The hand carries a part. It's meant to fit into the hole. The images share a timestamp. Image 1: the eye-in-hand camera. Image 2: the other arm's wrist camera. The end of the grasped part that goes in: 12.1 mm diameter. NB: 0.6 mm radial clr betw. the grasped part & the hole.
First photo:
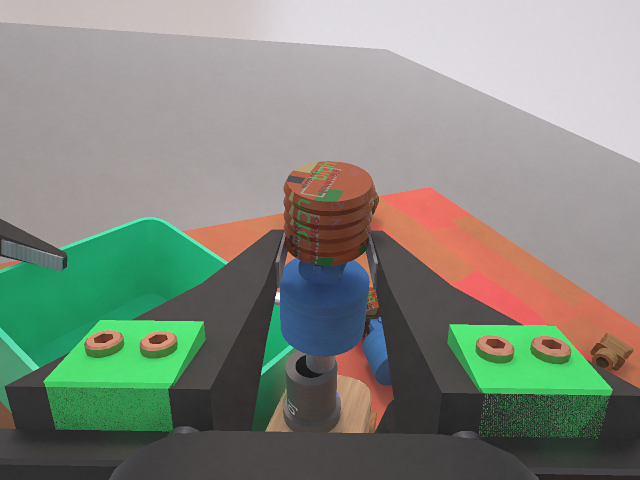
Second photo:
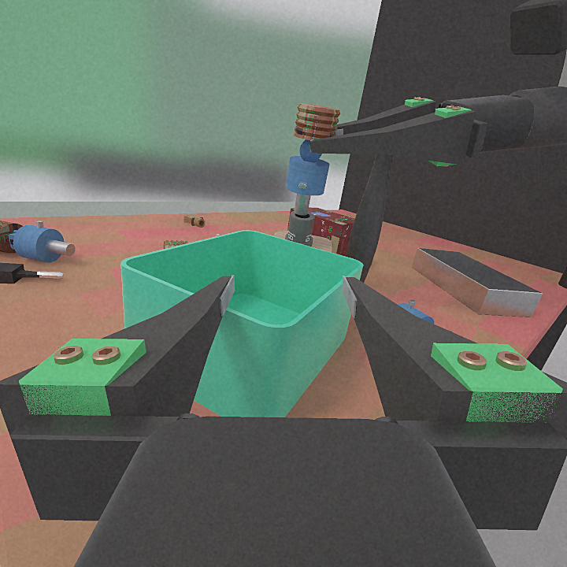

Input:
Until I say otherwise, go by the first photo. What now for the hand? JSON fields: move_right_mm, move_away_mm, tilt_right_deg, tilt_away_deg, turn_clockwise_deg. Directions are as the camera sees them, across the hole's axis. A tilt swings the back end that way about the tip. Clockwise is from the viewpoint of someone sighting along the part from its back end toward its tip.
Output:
{"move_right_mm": -3.7, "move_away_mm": -1.1, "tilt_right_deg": -2, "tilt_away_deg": 2, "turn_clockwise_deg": 0}

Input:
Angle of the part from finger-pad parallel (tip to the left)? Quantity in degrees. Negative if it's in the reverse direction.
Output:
2
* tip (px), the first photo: (320, 362)
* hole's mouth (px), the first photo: (311, 365)
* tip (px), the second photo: (300, 212)
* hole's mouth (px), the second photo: (302, 215)
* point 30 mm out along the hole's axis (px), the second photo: (307, 181)
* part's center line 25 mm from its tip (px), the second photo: (305, 184)
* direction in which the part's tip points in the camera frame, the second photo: [-0.14, 0.84, 0.53]
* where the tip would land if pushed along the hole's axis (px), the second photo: (300, 213)
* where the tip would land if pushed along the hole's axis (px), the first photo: (320, 363)

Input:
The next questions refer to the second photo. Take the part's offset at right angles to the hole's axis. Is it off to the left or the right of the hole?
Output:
left

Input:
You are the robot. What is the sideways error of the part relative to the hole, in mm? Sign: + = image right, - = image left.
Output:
-1.8 mm
